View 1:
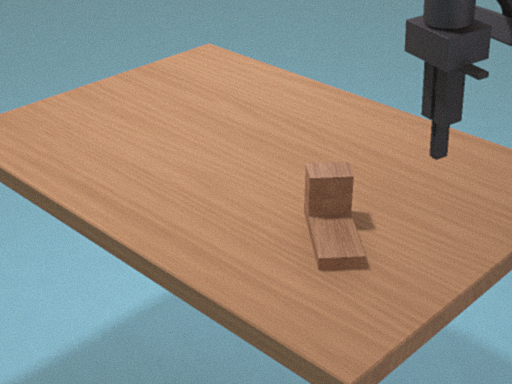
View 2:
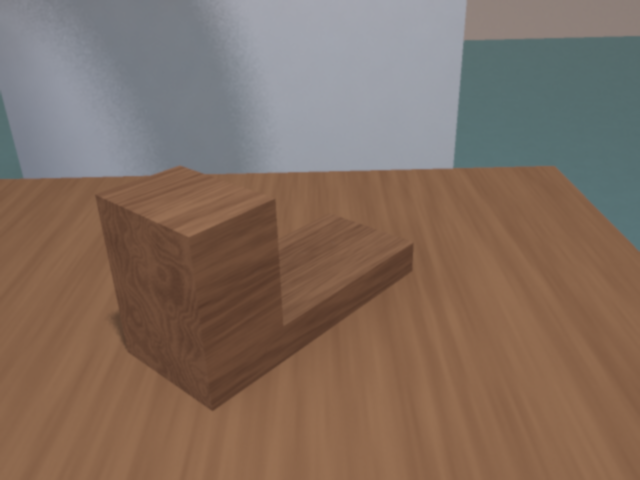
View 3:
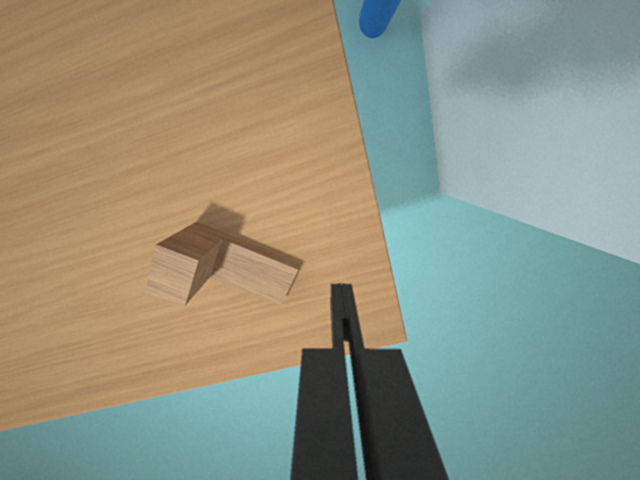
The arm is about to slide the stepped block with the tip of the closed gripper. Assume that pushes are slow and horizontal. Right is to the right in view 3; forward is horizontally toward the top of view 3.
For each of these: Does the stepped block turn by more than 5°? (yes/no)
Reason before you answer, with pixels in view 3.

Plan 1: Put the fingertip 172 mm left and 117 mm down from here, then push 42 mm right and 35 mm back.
Center of mass: [216, 264]
Path: [158, 226] to [207, 257]
The line of the push goes through the center of mass.
That leaves almost no lever to turn it.
Answer: no
